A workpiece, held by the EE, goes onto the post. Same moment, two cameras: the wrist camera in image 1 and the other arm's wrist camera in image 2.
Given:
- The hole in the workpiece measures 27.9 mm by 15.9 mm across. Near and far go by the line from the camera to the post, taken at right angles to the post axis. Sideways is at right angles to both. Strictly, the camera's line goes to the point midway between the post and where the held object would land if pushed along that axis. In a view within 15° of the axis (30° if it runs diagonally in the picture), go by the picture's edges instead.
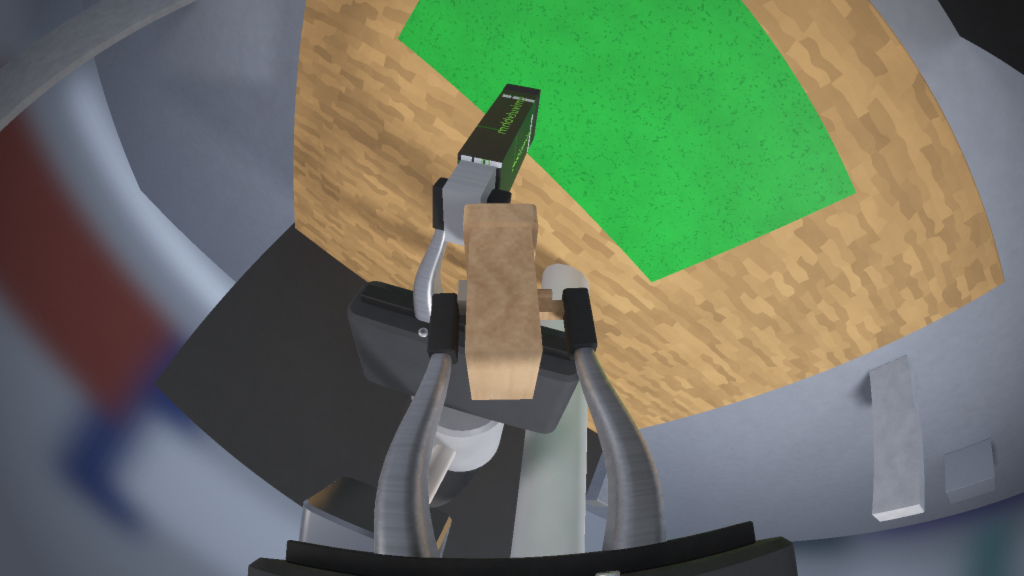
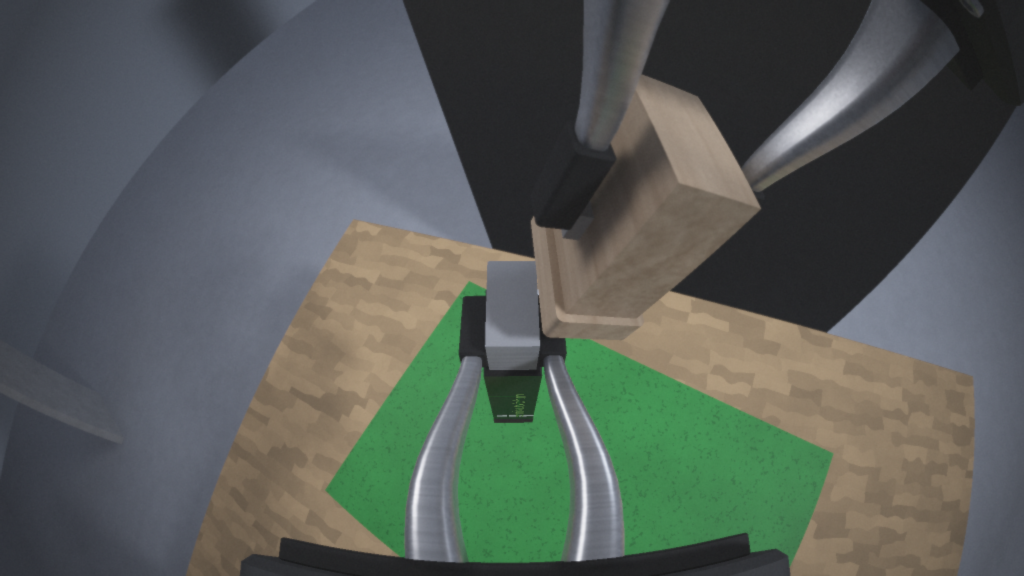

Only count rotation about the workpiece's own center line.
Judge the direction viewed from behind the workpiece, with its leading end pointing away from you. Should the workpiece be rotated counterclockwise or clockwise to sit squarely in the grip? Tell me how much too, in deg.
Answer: Counterclockwise, 3°
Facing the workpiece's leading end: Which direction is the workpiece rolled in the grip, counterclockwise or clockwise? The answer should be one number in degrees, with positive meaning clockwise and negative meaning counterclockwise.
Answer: -3
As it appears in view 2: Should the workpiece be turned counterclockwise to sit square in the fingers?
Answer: Yes
